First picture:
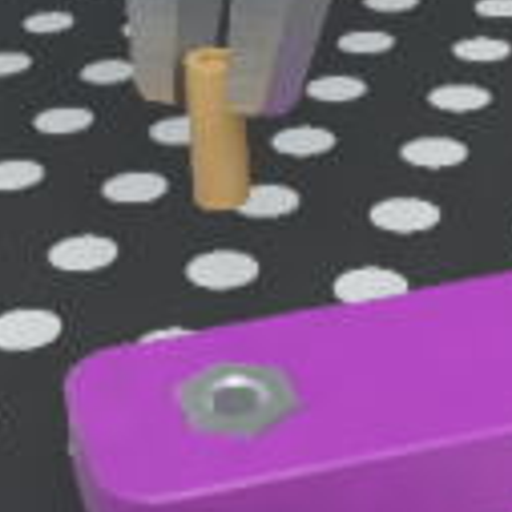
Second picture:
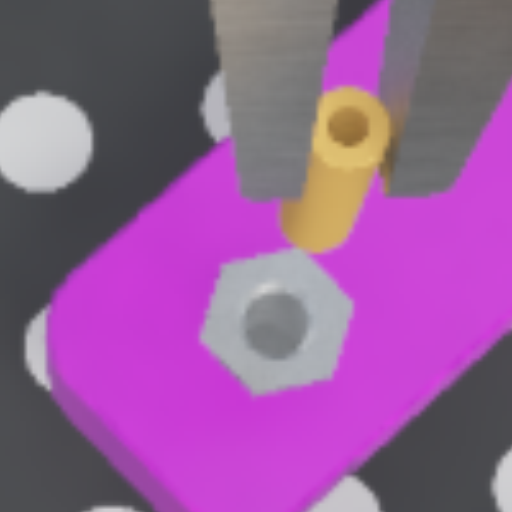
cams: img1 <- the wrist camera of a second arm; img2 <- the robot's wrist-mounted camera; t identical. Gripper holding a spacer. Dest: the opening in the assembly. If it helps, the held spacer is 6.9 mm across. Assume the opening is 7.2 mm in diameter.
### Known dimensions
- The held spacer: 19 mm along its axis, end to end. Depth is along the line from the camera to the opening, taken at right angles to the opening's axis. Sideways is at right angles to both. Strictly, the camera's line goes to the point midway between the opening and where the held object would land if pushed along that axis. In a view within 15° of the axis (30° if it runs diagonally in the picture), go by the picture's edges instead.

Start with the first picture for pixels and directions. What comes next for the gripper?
It's lined up and straight, so slide it straight in.

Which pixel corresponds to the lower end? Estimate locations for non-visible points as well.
(222, 197)

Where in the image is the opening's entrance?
(235, 395)

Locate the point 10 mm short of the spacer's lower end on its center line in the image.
(217, 124)

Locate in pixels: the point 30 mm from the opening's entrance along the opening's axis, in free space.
(222, 195)

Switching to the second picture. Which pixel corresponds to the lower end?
(315, 216)

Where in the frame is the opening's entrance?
(277, 320)

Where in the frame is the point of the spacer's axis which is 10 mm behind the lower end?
(332, 171)

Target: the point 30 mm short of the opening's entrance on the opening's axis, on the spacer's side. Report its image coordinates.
(316, 215)

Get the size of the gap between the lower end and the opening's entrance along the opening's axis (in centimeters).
3.0 cm

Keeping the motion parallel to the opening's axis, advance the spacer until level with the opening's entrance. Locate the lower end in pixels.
(277, 320)

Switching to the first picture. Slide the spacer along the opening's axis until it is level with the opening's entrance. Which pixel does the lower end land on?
(235, 395)
